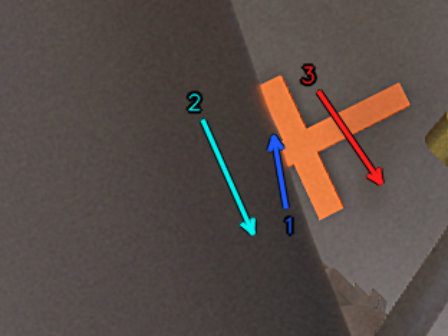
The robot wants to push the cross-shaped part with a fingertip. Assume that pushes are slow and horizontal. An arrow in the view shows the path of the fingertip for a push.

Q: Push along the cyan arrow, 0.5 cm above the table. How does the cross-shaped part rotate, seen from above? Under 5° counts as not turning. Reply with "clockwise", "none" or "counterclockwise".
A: counterclockwise
